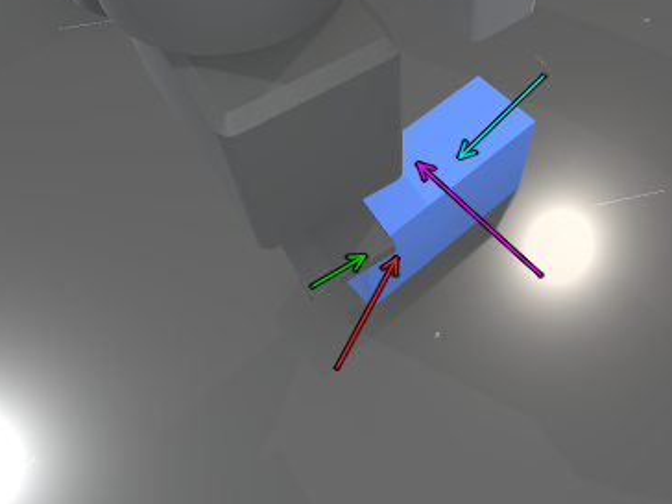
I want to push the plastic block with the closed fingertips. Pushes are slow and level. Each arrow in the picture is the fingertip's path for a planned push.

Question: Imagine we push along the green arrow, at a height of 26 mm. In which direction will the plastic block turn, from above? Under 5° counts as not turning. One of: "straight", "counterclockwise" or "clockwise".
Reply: straight
